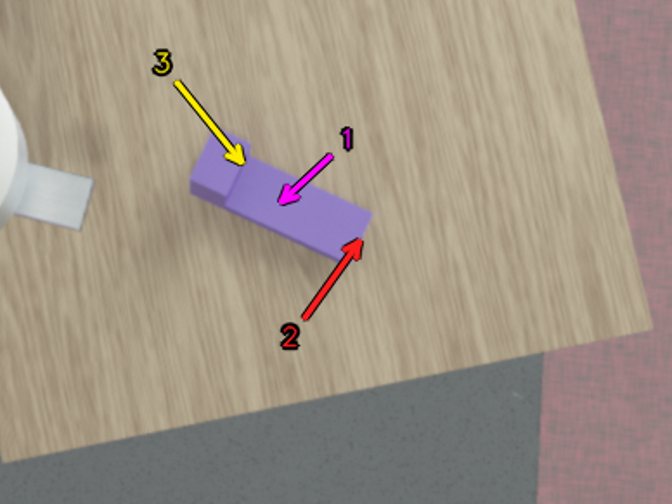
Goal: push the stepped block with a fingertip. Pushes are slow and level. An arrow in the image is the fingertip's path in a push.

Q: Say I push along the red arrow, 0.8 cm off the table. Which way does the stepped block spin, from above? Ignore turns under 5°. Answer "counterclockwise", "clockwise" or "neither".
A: counterclockwise
